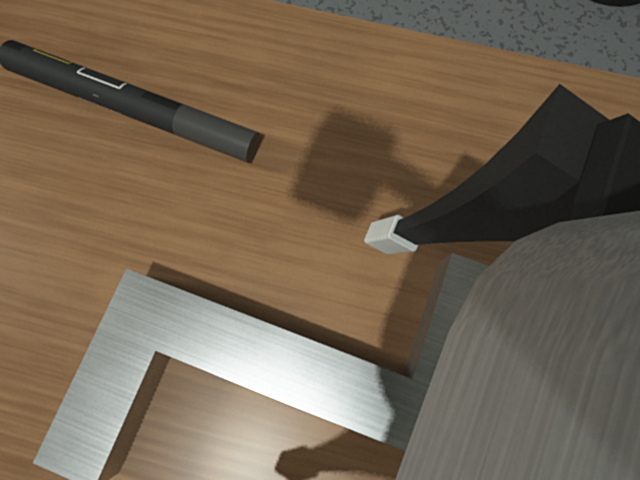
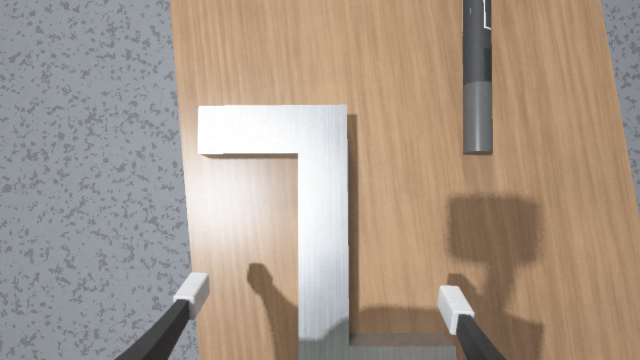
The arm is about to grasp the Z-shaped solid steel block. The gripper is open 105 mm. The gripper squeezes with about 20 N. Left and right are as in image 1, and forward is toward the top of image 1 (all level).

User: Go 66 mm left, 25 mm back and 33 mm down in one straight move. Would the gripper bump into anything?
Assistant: Yes.
